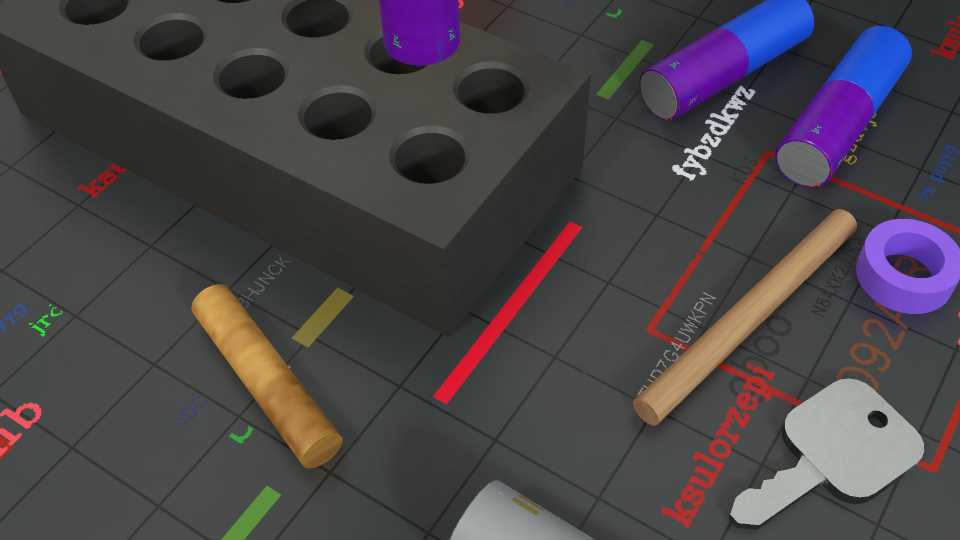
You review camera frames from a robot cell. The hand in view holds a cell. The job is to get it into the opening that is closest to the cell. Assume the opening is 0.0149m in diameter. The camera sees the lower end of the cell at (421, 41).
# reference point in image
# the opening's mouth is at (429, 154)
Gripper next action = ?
It's lined up and straight, so push it straight in.
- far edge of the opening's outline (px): (428, 129)
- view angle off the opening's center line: 45 degrees
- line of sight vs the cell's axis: 50 degrees
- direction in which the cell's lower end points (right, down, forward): [0.01, 0.62, 0.79]
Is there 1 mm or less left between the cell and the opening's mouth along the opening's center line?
no
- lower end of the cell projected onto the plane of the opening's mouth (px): (429, 153)
